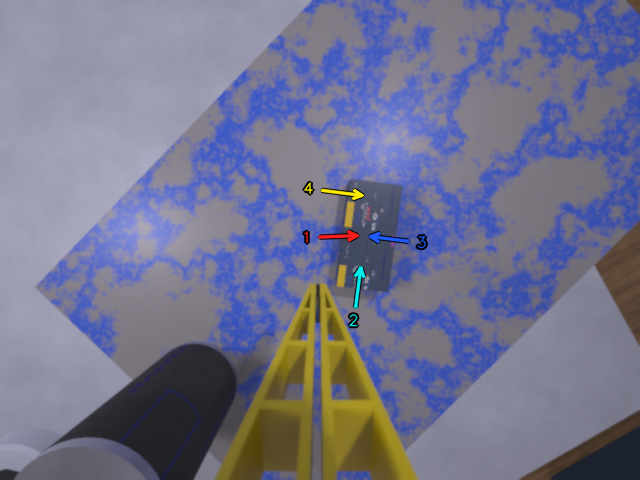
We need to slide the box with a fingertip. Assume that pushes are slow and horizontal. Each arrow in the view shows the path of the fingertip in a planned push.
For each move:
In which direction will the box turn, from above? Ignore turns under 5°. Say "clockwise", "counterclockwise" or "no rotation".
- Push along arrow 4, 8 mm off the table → clockwise
